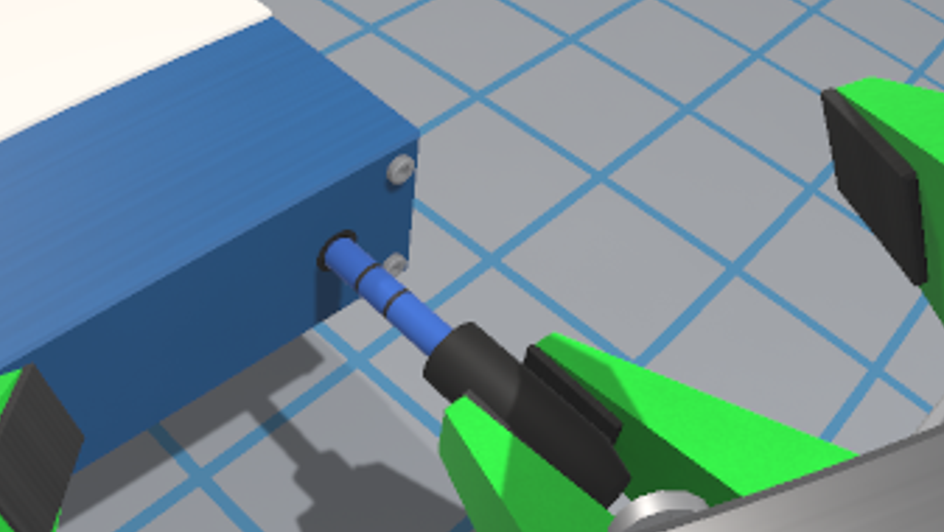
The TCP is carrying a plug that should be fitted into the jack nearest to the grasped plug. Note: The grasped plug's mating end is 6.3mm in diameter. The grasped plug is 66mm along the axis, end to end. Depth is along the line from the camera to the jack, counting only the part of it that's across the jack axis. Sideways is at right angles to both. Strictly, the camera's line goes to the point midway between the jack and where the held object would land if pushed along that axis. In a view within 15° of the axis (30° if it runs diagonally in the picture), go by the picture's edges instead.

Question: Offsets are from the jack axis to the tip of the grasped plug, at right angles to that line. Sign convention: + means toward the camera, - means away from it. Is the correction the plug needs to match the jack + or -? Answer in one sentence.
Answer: The correction is -.
